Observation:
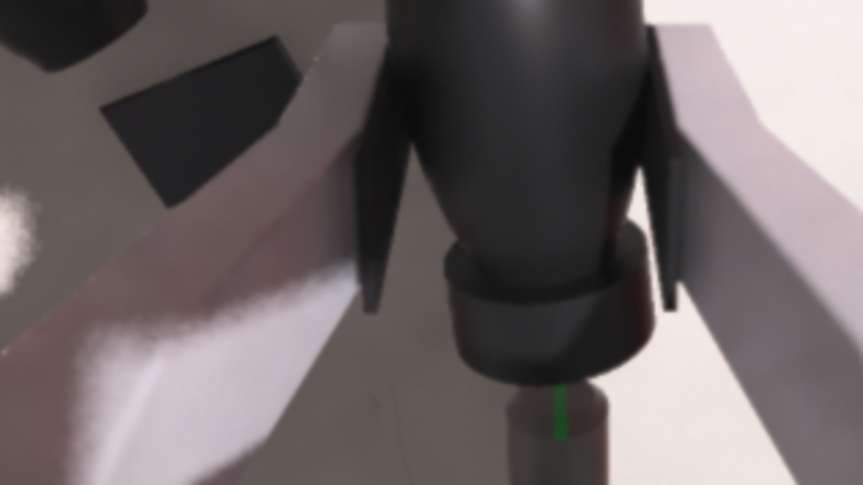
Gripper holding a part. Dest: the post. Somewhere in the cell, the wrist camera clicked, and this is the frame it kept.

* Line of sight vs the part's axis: 59.0°
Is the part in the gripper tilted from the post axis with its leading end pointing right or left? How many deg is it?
Right, 5.3°
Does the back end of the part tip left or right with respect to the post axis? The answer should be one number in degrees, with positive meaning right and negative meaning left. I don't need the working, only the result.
-5.3
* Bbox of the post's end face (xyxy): [519, 371, 594, 417]
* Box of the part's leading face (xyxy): [455, 279, 655, 388]
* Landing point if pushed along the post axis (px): (557, 406)
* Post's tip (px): (557, 393)
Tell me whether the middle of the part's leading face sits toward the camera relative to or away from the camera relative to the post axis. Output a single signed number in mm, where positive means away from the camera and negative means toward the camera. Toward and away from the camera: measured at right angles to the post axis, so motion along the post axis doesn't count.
-2.9
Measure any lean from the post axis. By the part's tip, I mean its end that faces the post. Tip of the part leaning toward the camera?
Yes
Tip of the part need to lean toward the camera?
No
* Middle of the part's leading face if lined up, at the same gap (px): (555, 317)
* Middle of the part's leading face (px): (555, 330)
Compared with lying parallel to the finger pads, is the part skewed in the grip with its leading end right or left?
Right
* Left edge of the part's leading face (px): (455, 340)
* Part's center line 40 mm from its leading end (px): (517, 35)
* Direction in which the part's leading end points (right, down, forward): [0.11, 0.94, 0.32]
